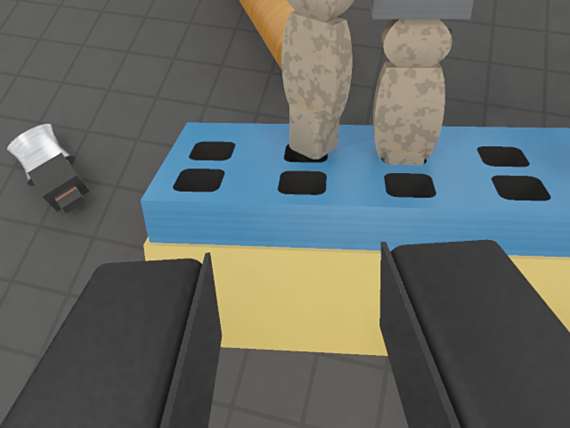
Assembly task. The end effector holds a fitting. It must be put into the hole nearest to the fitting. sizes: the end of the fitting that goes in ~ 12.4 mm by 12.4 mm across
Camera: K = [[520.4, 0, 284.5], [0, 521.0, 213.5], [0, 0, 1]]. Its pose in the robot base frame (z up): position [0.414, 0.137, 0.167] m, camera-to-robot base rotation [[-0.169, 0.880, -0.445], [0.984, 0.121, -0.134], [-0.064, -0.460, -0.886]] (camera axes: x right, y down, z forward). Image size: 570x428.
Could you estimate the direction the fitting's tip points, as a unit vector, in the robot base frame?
[0.40, 0.02, -0.92]

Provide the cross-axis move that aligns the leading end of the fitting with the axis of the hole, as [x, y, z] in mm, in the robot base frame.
[-0.3, -2.5, -0.3]

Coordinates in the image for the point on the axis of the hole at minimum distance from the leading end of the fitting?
(306, 145)

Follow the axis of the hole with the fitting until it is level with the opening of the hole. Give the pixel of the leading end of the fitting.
(313, 153)

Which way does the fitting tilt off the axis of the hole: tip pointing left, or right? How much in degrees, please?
left, 1.0°

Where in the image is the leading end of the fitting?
(313, 146)

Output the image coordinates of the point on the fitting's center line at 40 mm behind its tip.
(317, 22)

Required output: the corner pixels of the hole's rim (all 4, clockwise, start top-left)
(286, 142), (328, 143), (327, 163), (282, 162)

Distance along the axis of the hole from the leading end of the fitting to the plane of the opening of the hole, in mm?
2.4 mm

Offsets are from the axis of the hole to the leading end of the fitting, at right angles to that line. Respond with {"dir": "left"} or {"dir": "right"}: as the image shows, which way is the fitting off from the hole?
{"dir": "right"}

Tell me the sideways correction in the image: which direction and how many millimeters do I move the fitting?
Left, 2.4 mm

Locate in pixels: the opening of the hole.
(306, 152)

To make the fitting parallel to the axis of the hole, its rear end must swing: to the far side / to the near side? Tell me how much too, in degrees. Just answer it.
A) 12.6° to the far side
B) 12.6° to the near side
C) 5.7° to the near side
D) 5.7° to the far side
D

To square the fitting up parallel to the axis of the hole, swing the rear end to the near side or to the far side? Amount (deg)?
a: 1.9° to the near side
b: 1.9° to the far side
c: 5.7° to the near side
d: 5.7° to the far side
d
